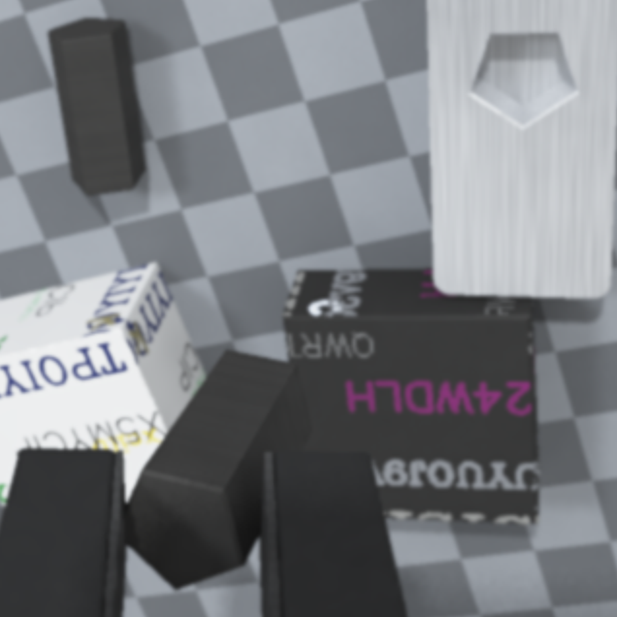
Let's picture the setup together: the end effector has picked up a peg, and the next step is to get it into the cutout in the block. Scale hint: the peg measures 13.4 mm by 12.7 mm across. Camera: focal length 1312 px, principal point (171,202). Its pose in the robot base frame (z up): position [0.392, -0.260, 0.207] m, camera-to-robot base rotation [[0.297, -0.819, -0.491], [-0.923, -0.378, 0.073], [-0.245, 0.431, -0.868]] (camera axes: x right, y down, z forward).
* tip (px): (258,399)
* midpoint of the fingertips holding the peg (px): (193,497)
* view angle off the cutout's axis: 20°
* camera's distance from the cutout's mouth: 20.5 cm
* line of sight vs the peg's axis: 31°
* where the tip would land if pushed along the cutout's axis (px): (339,155)

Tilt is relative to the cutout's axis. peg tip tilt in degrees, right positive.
6

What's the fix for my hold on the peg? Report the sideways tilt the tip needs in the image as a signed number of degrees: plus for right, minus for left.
-6°

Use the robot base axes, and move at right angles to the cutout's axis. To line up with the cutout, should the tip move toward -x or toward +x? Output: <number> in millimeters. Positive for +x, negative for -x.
+23.4

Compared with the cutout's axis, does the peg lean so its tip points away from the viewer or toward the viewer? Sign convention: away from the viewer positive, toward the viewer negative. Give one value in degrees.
+6

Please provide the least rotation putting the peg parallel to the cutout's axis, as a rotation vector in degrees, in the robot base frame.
[7, -5, 0]

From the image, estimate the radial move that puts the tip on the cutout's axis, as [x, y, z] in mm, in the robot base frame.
[23.4, -20.6, 0.0]

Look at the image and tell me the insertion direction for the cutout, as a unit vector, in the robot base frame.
[0.00, 0.00, -1.00]

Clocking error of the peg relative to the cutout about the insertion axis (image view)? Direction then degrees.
CW 7 deg

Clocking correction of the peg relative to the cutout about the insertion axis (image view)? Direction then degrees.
CCW 7 deg

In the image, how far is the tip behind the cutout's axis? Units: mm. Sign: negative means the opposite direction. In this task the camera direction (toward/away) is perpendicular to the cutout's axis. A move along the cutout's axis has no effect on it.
+18.5
